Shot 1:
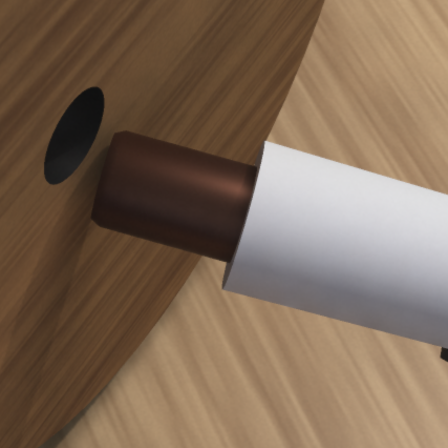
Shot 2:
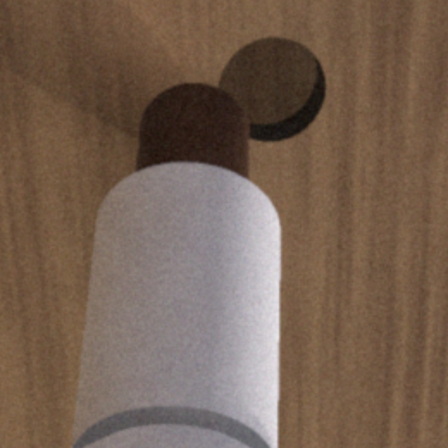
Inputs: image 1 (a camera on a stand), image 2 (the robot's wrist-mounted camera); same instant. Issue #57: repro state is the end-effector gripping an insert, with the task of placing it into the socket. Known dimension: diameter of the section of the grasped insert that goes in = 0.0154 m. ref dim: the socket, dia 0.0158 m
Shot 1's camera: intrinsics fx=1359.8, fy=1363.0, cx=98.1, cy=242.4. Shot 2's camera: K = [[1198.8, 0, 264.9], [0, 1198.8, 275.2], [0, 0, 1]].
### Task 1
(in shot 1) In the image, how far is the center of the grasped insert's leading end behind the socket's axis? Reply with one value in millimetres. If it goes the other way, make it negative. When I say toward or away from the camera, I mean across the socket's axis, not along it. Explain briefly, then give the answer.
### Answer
Shot 1: tip at (103, 175), socket at (74, 136)
Shot 2: tip at (195, 121), socket at (272, 90)
Let g be the gap along the axis, d the offset away from shot 1's camera, and s the offset downward in shot 1
s ≈ 3.4 mm
In shot 1 it looks 6.7 mm out along the axis: 0.93 g + 0.37 d = 6.7
In shot 2 it looks -11.7 mm across the axis (right is positive): -0.99 d - 0.12 s = -11.7
Solving: g = 2.7 mm, d = 11.4 mm
=> 11.4

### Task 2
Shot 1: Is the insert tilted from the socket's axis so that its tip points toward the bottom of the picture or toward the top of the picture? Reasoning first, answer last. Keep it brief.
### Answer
Tip at (103, 175)
50 mm back along its center line: (418, 263)
If it were straight, that would be at (396, 328)
The difference has a component of 68.9 px toward the top of the picture
At about 6.81 px/mm, that's 68.9 / 6.81 = 10.1 mm
Its rear end leans asin(10.1 / 50) = 12° that way, so its tip points toward the bottom of the picture
=> down

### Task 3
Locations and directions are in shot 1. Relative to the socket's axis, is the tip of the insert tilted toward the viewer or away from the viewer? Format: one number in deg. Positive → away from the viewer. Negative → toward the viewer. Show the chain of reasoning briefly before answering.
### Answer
If it were straight, the insert would be seen about 70° from end-on
It's seen about 87° from end-on
Its rear end leans 87 - 70 = 17° away from the viewer, so its tip points toward the viewer
=> -17
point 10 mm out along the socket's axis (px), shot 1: (131, 165)
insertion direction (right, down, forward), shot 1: [-0.83, -0.45, 0.33]
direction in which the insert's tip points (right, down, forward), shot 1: [-0.96, -0.27, 0.04]
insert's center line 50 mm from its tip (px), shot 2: (177, 402)
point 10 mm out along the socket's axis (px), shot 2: (283, 114)
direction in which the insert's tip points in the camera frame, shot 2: [0.00, -0.73, 0.69]
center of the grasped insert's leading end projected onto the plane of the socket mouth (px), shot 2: (193, 115)
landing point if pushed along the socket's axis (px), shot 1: (89, 168)

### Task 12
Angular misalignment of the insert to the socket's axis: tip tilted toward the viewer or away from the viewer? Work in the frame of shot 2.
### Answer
toward

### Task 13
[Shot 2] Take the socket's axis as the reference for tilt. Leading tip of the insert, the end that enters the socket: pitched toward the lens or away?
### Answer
Toward the lens
